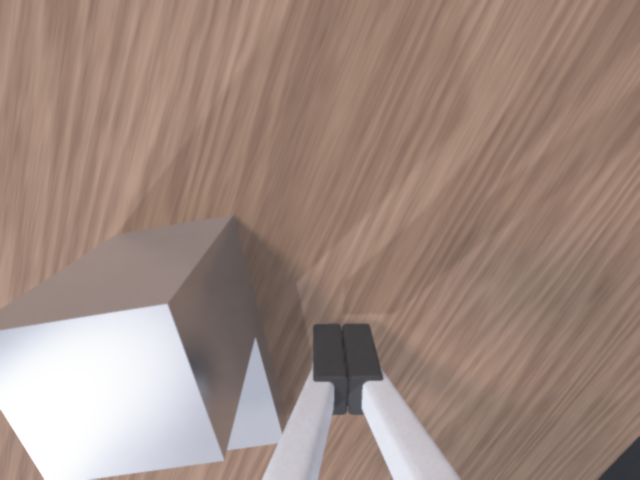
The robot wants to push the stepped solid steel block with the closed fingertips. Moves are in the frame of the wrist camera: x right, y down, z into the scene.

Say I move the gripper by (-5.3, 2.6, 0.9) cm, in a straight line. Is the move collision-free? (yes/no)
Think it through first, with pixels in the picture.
Path of the gripper's tip: (341, 339) to (184, 407)
Height above the table: 0.9 cm to 0.9 cm
After 1.8 cm, a finger hits the stepped solid steel block at (265, 379).
Answer: no
